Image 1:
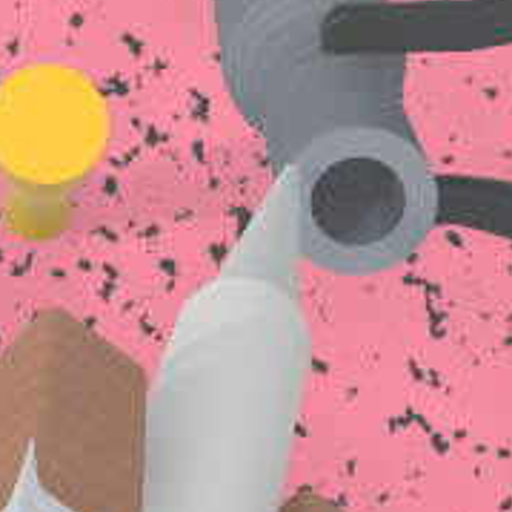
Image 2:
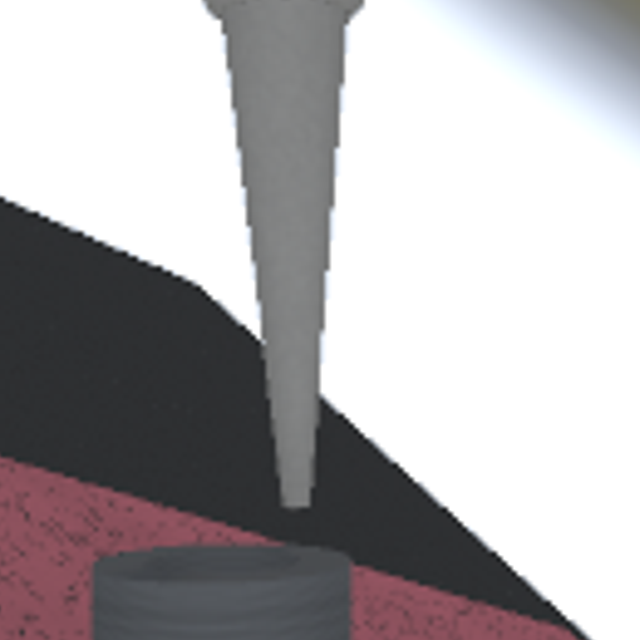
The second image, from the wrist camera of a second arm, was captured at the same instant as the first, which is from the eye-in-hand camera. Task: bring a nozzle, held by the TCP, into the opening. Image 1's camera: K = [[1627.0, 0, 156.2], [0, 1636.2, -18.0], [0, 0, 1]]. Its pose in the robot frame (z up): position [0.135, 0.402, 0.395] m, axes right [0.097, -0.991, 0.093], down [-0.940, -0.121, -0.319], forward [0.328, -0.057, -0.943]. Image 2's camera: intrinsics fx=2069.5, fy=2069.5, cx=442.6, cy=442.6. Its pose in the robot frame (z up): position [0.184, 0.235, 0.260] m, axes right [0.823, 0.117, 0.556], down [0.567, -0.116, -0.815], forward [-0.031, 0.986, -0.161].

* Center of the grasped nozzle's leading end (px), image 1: [291, 171]
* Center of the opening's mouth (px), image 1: [358, 202]
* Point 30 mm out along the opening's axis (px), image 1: [399, 334]
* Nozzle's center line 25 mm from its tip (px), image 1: [260, 279]
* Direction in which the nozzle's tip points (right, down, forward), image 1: [0.19, -0.28, 0.94]
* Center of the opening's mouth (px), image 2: [221, 561]
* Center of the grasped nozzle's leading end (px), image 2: [296, 507]
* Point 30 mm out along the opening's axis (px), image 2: [213, 105]
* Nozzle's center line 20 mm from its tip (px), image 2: [289, 226]
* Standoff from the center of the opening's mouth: 2.6 mm
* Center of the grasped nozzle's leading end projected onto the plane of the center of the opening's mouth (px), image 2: [297, 544]
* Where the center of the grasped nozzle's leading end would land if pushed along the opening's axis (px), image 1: [289, 162]

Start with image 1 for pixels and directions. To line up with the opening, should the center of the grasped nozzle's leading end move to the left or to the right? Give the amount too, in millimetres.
6.1 mm right

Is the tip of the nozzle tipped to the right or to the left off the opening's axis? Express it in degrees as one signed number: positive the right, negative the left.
11.2

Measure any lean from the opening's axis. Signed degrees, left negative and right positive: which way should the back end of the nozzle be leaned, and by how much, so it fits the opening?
+11.2°

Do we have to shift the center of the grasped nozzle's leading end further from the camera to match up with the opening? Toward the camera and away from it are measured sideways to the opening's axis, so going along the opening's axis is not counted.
Yes

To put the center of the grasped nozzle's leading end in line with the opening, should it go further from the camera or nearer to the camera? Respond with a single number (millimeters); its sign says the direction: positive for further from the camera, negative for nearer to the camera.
6.5
